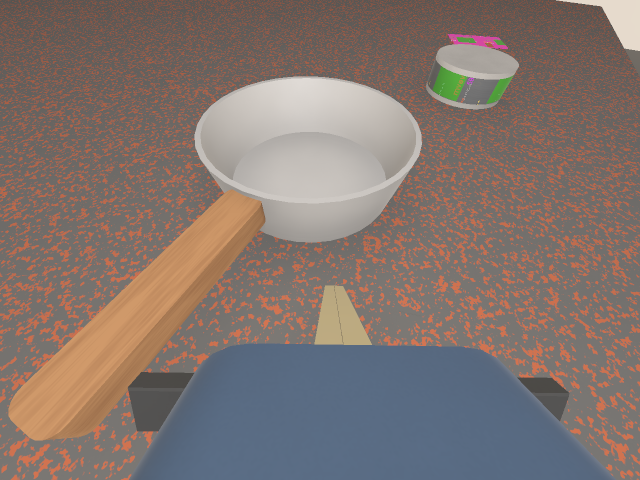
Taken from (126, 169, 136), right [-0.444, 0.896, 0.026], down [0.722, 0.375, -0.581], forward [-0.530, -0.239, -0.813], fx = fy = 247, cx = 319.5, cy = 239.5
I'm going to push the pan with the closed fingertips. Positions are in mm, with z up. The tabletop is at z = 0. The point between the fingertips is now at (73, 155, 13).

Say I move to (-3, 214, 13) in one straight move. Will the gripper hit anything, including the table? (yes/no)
no
